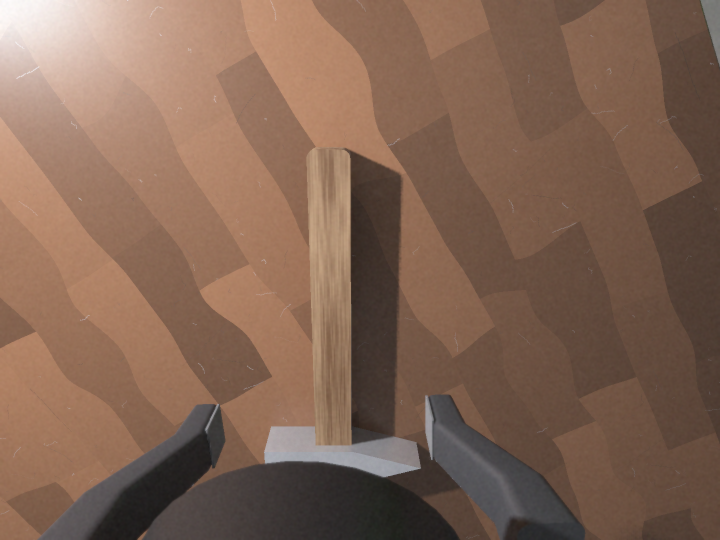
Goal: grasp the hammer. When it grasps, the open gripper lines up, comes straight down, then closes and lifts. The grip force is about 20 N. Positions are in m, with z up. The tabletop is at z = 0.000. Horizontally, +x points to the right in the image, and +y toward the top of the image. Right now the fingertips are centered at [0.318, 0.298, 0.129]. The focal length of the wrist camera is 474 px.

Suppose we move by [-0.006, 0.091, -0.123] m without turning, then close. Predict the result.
It swings in the fingers, since they grip too far from its center of mass.

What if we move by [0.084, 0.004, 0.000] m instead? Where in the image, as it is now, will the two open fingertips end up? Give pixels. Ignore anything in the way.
[437, 413] and [642, 405]

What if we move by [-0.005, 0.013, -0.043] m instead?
[233, 341] and [402, 334]

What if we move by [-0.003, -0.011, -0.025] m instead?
[232, 407] and [409, 400]

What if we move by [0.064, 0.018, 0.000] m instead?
[386, 381] and [595, 372]

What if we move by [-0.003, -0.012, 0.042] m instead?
[181, 538] and [433, 528]

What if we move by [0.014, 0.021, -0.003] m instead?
[257, 370] and [464, 361]

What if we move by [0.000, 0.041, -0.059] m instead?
[248, 274] and [412, 267]

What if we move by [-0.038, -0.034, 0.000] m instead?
[138, 492] and [330, 485]
